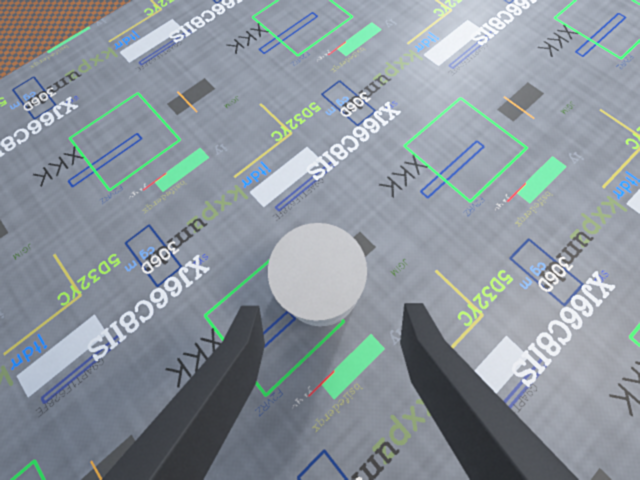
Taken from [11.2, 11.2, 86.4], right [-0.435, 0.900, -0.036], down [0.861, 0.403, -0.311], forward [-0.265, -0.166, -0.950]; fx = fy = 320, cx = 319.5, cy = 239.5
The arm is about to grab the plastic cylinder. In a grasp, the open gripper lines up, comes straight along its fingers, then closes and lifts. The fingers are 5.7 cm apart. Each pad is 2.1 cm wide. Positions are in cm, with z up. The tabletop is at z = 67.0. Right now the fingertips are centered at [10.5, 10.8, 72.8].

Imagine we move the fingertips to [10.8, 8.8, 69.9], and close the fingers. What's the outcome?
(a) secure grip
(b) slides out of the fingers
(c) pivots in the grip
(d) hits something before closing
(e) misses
d

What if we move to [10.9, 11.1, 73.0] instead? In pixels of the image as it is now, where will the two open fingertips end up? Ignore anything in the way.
[262, 337] and [405, 335]

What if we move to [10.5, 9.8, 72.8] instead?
[240, 314] and [377, 312]

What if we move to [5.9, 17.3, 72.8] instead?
[450, 293] and [590, 290]
